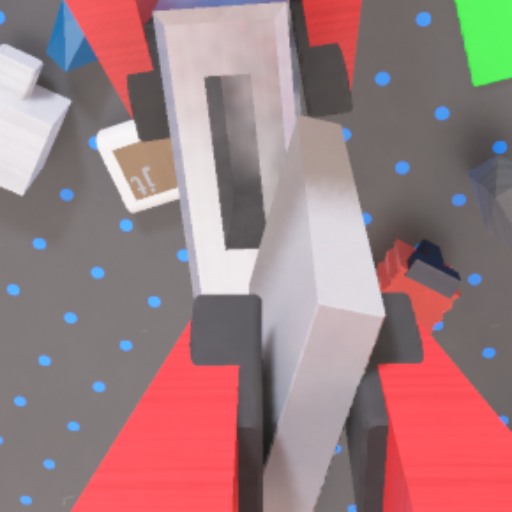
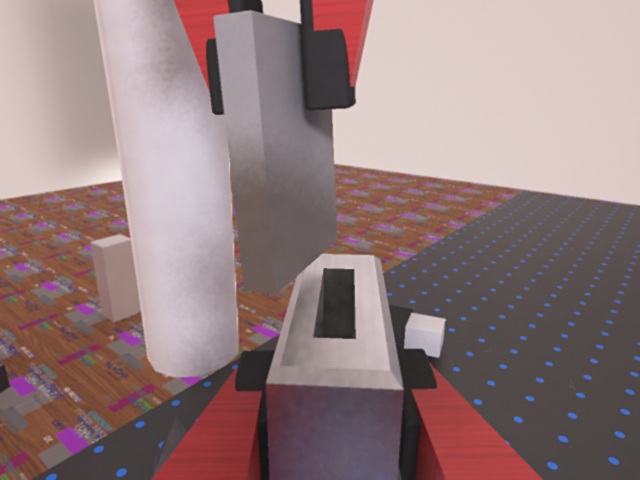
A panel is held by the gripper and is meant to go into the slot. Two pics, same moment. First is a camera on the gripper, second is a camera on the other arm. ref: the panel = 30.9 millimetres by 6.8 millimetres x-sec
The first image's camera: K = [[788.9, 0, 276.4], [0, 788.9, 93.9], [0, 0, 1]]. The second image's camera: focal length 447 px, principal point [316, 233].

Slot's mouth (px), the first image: [237, 166]
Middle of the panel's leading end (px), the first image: [292, 207]
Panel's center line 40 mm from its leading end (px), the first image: [306, 389]
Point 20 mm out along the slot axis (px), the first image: [225, 232]
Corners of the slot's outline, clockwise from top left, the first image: [203, 76], [250, 73], [268, 248], [225, 250]
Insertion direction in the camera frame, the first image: [0.04, -0.37, 0.93]
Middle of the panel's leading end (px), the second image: [296, 262]
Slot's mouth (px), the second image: [337, 297]
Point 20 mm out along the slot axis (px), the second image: [338, 201]
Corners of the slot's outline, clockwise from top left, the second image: [323, 268], [354, 269], [355, 339], [312, 337]
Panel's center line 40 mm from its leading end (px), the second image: [282, 60]
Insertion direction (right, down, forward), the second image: [0.00, 0.95, 0.30]
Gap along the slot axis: 5.4 mm
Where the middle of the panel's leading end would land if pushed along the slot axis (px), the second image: [297, 286]
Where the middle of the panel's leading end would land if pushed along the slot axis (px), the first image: [293, 190]

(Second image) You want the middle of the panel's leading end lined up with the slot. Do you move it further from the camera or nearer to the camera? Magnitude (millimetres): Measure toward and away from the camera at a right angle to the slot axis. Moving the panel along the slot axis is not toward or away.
Nearer, 5.6 mm

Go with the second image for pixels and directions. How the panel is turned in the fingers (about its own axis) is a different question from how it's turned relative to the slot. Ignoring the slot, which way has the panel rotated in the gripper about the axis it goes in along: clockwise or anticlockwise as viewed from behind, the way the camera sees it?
clockwise

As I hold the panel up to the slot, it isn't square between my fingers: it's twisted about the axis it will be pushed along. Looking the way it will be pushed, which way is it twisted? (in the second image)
Clockwise

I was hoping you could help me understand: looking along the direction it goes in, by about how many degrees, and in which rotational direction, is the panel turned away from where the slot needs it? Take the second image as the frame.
19° clockwise

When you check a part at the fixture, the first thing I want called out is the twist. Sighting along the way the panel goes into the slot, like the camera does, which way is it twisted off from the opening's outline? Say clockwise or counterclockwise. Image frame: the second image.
clockwise

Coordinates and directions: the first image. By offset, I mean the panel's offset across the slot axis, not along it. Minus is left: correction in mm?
-9.5 mm

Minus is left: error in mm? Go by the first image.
9.5 mm
